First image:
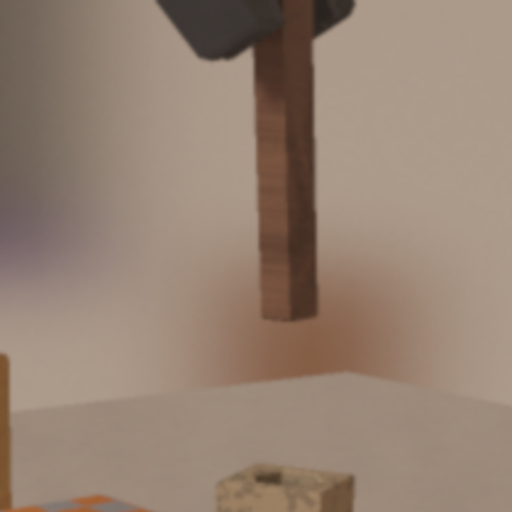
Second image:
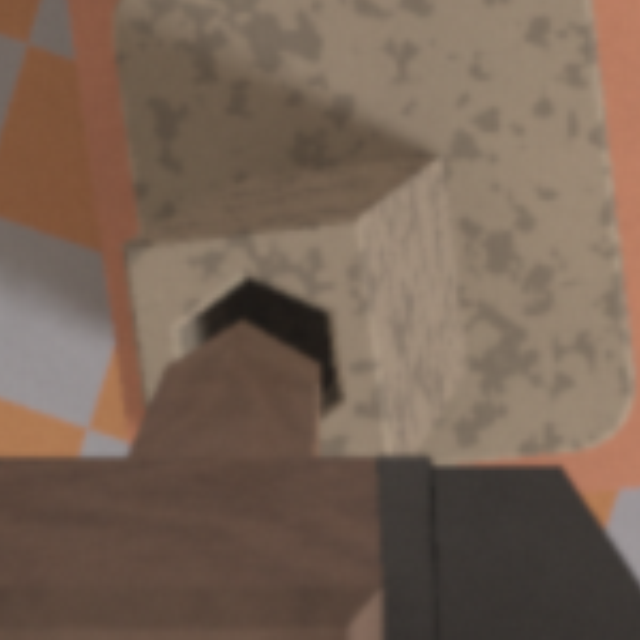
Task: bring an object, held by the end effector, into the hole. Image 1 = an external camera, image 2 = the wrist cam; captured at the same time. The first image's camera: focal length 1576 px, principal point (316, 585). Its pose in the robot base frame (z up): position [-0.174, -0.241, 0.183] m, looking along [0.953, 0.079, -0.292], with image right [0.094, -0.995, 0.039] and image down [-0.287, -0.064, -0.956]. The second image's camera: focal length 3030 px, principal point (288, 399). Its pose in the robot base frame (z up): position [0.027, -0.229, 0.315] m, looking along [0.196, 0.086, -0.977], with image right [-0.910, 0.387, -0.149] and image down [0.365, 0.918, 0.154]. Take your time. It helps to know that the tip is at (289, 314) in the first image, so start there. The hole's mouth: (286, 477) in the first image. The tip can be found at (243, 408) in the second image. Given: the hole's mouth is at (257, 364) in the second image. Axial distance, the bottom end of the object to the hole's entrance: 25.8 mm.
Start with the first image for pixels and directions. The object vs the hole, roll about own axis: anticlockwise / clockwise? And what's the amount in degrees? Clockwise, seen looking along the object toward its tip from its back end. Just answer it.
7° clockwise

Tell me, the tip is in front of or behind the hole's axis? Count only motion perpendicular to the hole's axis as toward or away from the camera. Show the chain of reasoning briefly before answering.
The first image: tip at (289, 314), hole at (286, 477)
The second image: tip at (243, 408), hole at (257, 364)
Let g be the gap along the axis, d the offset away from the first image's camera, and s the offset to the right in the first image
s ≈ -0.5 mm
In the first image it looks 24.4 mm out along the axis: 0.97 g + 0.23 d = 24.4
In the second image it looks 2.2 mm out along the axis: 0.21 g + 0.95 d - 0.23 s = 2.2
Solving: g = 26.0 mm, d = -3.6 mm
=> In front

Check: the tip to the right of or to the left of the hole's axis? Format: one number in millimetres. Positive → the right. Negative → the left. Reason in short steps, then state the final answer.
Tip at (289, 314), hole at (286, 477)
Gap along the axis ≈ 25.8 mm
Pushed straight in, it lands at (283, 482)
Its miss has a component of 3.0 px to the left
Scale that way ≈ 6.42 px/mm
Offset = 3.0 / 6.42 = 0.5 mm
=> -0.5

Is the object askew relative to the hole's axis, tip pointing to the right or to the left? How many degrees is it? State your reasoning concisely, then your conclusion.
Tip at (289, 314)
30 mm back along its center line: (284, 107)
If it were straight, that would be at (296, 106)
The difference has a component of 11.8 px to the left
At about 6.98 px/mm, that's 11.8 / 6.98 = 1.7 mm
Its back end leans asin(1.7 / 30) = 3° that way, so its tip points to the right
=> 3° right

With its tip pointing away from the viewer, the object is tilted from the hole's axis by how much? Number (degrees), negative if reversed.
7
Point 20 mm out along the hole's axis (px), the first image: (291, 350)
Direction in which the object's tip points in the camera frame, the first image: [0.02, 0.92, 0.40]
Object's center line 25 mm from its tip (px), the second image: (225, 488)
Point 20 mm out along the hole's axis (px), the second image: (202, 414)
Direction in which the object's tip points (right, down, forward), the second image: [0.02, -0.15, 0.99]
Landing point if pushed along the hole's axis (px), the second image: (310, 344)

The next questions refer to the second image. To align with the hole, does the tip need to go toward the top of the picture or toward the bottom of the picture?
Down

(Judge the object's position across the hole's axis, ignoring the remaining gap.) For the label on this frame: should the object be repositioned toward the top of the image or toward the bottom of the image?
Bottom

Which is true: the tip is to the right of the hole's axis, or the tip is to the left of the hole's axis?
Right

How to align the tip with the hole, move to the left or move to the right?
Left
